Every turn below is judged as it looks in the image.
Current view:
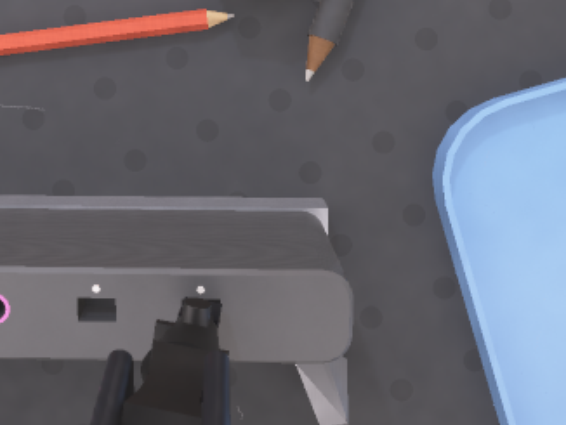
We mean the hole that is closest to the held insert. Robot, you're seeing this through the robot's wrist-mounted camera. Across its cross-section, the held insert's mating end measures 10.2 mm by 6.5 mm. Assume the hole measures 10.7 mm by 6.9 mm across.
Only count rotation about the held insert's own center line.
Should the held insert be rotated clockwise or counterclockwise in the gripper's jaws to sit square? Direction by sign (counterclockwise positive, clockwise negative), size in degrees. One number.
8
